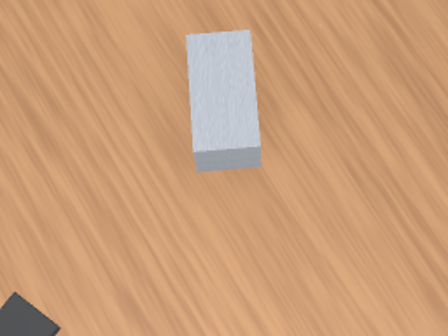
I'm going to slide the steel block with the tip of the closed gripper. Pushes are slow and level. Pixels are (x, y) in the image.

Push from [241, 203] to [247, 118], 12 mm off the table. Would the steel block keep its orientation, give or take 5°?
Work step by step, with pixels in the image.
In the image, it goes mostly up.
The center of mass is at [223, 101].
The push's line passes right of the center of mass.
Pushing up, right of the center of mass, turns it counterclockwise.
Answer: No
